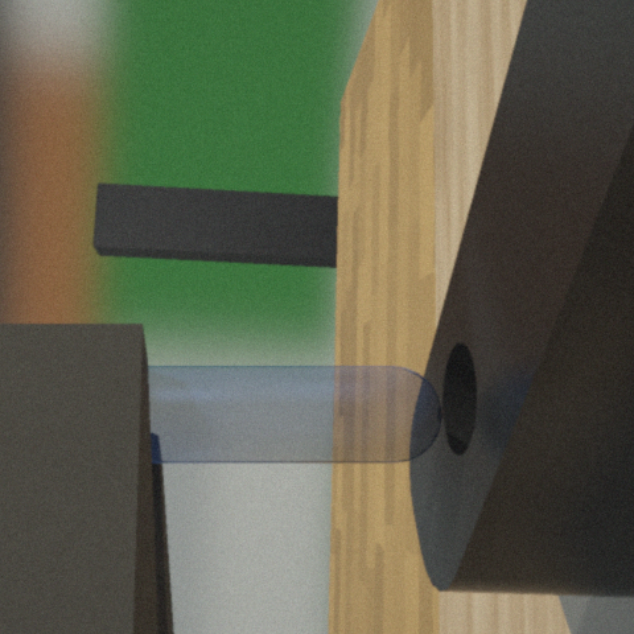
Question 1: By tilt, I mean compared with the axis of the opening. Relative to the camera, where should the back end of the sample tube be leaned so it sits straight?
Toward the camera
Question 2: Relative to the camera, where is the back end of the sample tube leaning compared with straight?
Away from the camera
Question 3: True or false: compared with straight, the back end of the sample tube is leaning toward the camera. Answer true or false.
false
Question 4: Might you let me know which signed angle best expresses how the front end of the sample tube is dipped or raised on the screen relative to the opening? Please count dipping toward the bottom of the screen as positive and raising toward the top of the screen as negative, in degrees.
-2°
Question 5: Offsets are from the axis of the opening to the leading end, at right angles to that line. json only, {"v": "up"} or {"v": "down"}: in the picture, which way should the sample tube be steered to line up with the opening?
{"v": "up"}
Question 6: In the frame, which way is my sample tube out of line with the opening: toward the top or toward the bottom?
bottom
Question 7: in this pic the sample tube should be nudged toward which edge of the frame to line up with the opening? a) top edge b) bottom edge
a
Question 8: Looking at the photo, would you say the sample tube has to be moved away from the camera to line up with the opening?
Yes
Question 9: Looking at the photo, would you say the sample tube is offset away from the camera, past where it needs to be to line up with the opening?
No
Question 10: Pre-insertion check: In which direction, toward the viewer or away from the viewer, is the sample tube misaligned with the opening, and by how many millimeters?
Toward the viewer, 1.5 mm
